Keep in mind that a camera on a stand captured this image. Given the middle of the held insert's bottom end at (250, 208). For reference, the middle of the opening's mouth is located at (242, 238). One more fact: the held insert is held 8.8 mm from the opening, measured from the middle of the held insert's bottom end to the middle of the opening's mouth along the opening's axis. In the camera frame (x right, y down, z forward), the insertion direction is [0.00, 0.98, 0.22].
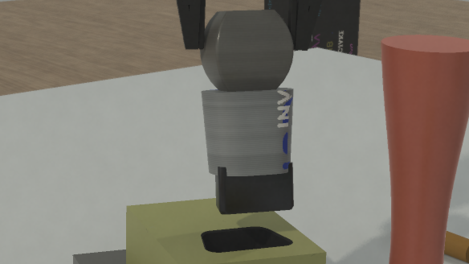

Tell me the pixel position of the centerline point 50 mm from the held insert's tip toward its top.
(246, 61)

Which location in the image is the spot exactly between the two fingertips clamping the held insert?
(245, 48)

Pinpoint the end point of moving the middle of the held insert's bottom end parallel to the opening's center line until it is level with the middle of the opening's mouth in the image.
(249, 233)

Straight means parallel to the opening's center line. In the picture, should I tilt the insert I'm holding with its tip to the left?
Yes

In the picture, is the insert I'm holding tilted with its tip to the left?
No

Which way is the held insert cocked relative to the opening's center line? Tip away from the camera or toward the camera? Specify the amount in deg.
toward, 10 degrees

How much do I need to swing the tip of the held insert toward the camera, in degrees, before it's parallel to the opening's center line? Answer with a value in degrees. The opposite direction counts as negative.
-10

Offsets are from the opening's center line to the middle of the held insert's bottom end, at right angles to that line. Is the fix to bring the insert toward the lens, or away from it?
Toward the lens, 5.2 mm.

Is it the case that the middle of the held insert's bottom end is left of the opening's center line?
no

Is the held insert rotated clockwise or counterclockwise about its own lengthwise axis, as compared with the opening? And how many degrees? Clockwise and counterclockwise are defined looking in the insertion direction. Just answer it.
clockwise, 2 degrees
